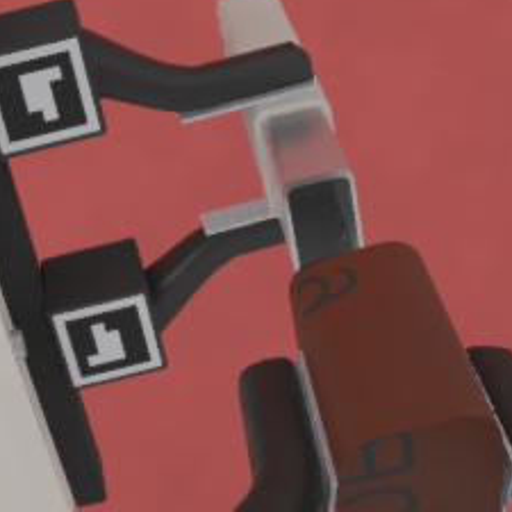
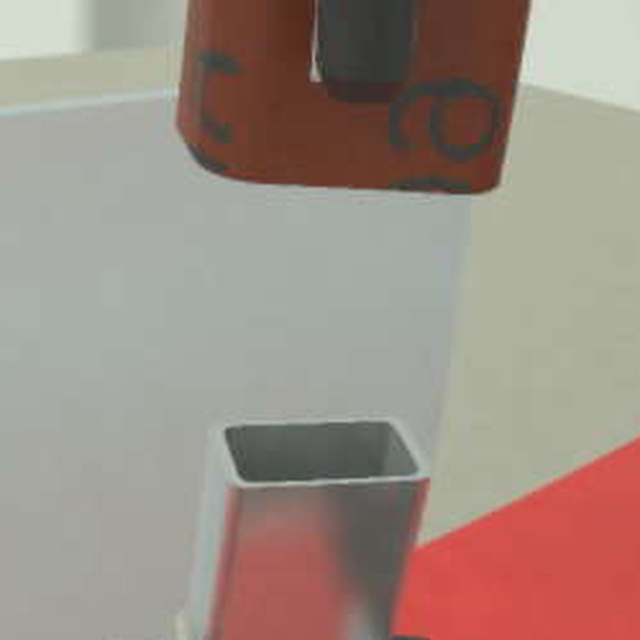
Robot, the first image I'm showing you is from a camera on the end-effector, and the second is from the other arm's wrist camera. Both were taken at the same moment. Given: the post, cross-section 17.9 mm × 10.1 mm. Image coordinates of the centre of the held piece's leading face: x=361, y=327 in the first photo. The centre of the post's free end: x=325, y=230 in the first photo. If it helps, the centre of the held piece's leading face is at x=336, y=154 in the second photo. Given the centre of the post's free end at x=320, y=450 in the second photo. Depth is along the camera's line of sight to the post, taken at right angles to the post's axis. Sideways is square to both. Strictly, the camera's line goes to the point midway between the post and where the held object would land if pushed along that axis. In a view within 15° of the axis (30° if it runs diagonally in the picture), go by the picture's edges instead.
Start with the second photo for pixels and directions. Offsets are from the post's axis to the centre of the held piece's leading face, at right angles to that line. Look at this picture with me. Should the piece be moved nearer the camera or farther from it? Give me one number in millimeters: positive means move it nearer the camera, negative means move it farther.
-0.8 mm

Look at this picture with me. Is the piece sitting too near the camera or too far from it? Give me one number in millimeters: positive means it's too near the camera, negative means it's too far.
+0.8 mm

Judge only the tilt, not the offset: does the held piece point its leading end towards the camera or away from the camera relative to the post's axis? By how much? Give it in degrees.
towards, 1°

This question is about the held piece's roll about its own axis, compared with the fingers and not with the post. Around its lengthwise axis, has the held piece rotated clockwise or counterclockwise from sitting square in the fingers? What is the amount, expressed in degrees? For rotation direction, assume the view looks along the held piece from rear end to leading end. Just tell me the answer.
counterclockwise, 13°

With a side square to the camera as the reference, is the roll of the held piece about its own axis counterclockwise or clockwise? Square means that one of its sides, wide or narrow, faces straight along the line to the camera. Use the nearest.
counterclockwise

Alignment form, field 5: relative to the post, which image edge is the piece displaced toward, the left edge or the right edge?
Left edge

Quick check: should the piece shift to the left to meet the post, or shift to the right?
It should shift to the right.

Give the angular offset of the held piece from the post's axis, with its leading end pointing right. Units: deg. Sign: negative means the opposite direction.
-3

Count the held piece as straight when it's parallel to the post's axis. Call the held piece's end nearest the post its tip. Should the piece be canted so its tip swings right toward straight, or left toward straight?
Right
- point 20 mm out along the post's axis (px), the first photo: x=354, y=310
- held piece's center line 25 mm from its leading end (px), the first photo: x=413, y=475
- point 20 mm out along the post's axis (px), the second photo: x=352, y=231
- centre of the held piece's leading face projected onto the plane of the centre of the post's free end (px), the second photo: x=297, y=452
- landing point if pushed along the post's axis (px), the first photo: x=322, y=217

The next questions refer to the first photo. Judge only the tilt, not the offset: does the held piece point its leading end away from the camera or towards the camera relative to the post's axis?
towards

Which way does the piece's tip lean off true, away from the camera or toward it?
Toward

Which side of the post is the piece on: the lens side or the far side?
the lens side

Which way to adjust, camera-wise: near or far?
Far.
